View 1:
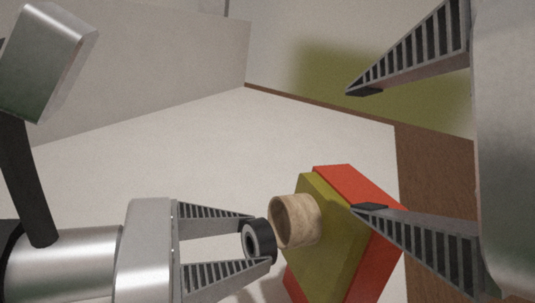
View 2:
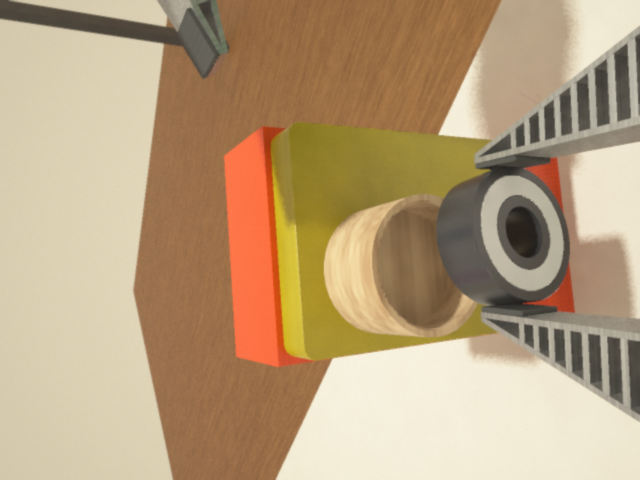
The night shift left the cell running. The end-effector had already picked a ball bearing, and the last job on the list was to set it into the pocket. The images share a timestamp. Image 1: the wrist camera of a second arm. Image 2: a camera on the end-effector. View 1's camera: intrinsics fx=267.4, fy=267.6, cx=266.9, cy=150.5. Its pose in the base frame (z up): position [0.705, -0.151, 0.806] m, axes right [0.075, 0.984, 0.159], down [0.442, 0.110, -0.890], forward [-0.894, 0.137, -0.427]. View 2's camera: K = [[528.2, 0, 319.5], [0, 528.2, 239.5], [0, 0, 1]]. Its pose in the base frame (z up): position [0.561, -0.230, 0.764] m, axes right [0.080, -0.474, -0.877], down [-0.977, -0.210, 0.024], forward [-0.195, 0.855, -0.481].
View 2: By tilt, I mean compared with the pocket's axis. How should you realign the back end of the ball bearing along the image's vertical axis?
Tilt it down
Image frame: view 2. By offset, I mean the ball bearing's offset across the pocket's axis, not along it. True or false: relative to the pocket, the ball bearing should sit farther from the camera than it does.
False
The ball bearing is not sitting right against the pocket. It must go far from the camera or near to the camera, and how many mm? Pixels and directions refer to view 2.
Near to the camera, by 13 mm.
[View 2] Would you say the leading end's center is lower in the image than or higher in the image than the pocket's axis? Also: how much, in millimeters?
5 mm higher
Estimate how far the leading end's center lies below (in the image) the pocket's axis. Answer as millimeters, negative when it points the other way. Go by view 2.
-5
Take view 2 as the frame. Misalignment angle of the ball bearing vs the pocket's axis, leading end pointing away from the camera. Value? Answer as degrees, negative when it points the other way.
-1
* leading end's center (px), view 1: x=265, y=240
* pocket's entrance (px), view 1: x=278, y=222
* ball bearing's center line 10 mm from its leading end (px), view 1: x=255, y=243
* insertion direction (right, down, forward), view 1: [0.91, -0.04, 0.41]
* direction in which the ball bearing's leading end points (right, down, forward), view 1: [0.88, -0.08, 0.47]
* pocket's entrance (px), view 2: x=431, y=264
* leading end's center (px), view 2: x=486, y=241
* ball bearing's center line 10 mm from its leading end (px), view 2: x=510, y=235
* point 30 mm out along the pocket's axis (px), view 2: x=502, y=257
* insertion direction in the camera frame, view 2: [-0.48, 0.11, 0.87]
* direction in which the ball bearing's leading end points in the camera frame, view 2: [-0.48, 0.19, 0.86]
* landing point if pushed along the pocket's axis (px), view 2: x=458, y=245
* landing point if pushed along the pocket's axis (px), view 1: x=278, y=238
